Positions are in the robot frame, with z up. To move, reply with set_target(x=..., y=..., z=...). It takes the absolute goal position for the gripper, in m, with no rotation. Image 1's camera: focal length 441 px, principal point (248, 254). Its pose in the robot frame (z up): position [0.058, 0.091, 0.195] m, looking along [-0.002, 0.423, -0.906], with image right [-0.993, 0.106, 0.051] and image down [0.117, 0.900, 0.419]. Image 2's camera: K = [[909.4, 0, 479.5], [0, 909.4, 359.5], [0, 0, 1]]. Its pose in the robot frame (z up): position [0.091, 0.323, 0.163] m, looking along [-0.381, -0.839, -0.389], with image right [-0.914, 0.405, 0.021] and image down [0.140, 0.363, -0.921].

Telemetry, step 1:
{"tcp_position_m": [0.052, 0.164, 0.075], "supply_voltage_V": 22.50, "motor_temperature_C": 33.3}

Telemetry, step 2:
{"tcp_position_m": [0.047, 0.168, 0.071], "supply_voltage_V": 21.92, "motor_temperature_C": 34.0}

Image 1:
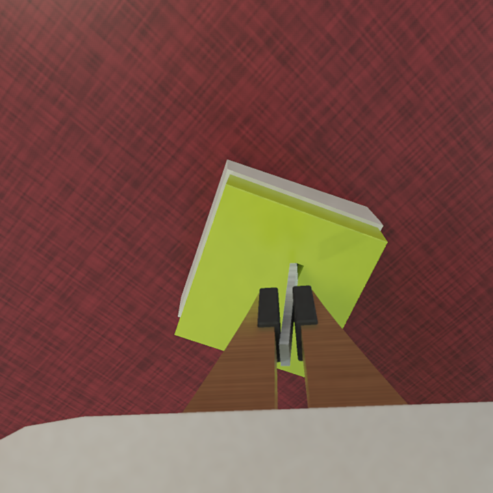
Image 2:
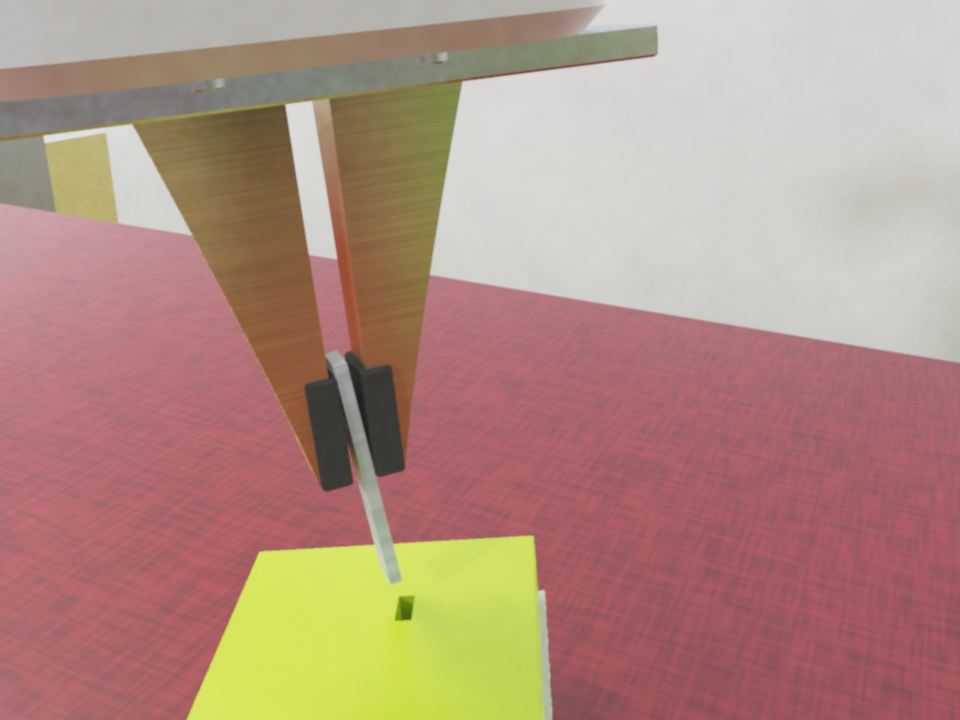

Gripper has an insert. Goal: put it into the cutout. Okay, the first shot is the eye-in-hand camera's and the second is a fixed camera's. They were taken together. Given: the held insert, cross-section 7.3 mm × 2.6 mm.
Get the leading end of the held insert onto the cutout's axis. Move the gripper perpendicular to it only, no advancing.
set_target(x=0.046, y=0.172, z=0.071)

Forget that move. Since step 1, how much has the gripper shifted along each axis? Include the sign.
[-0.005, 0.004, -0.004]
